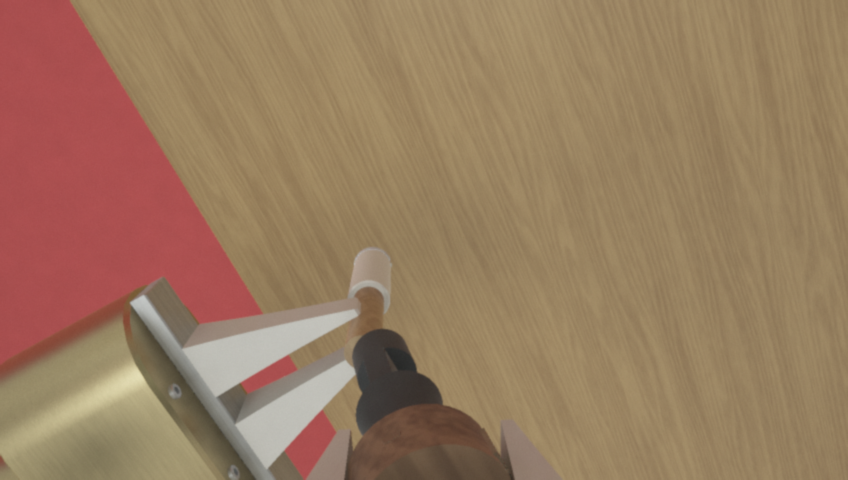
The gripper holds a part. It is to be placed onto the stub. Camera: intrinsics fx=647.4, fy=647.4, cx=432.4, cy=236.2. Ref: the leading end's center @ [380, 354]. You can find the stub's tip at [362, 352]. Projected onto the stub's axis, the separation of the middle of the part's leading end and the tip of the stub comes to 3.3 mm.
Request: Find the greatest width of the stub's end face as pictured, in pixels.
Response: 38
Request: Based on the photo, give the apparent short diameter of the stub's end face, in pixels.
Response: 34
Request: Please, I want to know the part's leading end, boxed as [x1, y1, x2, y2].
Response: [352, 328, 407, 380]
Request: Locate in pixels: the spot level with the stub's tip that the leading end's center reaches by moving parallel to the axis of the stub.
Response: [380, 350]
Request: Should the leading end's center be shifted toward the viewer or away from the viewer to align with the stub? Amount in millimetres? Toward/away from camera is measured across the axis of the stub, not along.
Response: 1.3 mm away
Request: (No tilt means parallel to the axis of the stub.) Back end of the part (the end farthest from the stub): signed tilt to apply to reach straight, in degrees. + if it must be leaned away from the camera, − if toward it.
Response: 2°
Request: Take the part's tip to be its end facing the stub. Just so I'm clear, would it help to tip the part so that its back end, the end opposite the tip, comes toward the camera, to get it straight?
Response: No
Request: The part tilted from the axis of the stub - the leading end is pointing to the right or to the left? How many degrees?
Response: 9 degrees left
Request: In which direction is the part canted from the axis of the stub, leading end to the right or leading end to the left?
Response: Left
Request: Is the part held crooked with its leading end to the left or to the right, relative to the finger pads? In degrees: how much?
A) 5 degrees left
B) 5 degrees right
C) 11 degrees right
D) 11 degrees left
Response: D
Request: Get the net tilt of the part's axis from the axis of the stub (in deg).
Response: 10
